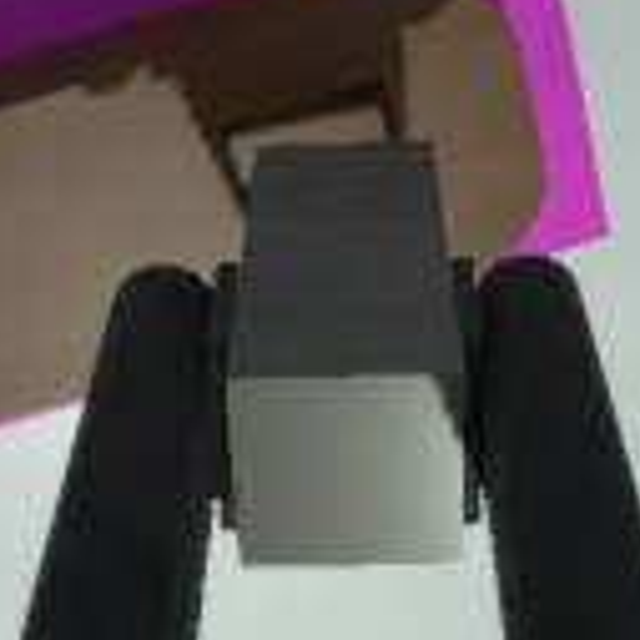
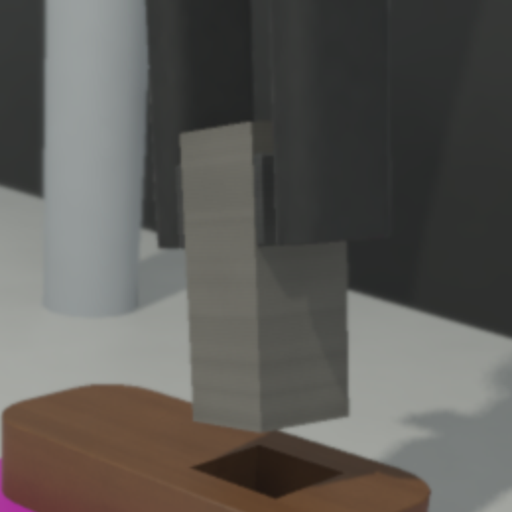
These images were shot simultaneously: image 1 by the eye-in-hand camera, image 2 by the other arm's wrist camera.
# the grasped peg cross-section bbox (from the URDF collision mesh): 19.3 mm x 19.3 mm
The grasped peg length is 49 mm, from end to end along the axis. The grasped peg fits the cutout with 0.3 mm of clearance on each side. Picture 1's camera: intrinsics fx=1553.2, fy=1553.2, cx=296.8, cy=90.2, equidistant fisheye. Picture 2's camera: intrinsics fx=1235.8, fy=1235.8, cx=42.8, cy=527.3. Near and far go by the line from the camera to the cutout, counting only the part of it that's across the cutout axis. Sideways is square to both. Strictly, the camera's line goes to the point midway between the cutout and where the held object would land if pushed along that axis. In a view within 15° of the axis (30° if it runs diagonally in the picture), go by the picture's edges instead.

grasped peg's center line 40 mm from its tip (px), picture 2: (262, 184)
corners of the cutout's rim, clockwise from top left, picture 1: (217, 128), (382, 76), (420, 224), (262, 274)
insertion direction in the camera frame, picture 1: [-0.16, -0.34, 0.93]

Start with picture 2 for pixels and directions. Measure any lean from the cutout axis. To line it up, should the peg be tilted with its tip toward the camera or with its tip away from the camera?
Tilt it 8.4° with its tip away from the camera.

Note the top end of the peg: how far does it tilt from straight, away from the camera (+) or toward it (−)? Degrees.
8.4°
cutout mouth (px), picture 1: (321, 177)
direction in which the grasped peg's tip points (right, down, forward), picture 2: [0.07, 0.97, 0.24]
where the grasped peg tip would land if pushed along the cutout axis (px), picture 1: (330, 186)

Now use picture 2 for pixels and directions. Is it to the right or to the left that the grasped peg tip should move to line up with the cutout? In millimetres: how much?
0 mm

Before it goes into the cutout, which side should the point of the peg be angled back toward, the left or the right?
It should be angled back toward the left.

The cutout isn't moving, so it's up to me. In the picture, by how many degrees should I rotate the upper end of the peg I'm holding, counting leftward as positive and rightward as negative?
-6.8°
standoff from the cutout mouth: 10 mm
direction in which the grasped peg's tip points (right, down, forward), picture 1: [0.03, -0.35, 0.94]
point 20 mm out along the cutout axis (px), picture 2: (276, 363)
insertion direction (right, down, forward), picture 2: [-0.01, 0.92, 0.40]
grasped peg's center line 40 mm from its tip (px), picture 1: (348, 415)

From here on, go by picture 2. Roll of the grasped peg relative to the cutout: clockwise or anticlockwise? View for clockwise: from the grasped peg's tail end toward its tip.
clockwise
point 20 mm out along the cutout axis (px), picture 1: (354, 251)
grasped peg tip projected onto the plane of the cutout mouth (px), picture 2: (264, 473)
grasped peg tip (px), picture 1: (346, 222)
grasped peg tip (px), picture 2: (269, 418)
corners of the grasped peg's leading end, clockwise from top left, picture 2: (193, 421), (277, 406), (349, 416), (261, 432)
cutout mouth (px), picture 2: (266, 470)

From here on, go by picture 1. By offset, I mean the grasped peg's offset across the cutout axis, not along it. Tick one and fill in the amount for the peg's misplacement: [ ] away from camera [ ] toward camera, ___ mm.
Away from camera, 1 mm

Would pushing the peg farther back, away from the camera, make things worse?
Yes
